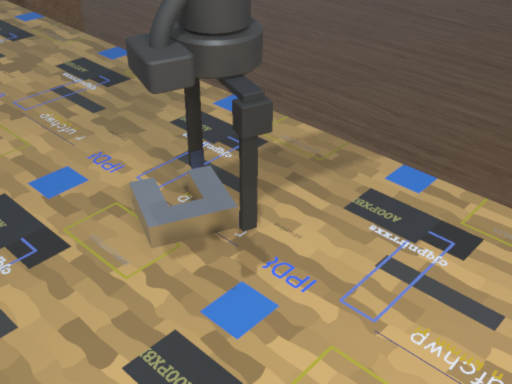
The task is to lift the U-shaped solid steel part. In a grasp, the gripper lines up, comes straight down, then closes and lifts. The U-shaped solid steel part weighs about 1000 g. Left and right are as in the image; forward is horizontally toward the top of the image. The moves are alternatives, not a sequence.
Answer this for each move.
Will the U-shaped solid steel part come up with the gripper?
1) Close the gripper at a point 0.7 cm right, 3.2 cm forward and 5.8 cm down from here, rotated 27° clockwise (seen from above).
No.
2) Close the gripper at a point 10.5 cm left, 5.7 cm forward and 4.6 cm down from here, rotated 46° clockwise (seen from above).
No.
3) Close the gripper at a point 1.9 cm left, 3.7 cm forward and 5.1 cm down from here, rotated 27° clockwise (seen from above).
No.
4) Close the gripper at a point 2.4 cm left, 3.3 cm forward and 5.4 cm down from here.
Yes.
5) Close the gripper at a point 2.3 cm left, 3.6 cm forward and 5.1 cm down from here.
Yes.
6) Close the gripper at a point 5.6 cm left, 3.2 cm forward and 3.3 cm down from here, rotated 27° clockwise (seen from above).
No.
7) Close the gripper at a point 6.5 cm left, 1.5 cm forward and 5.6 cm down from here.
No.
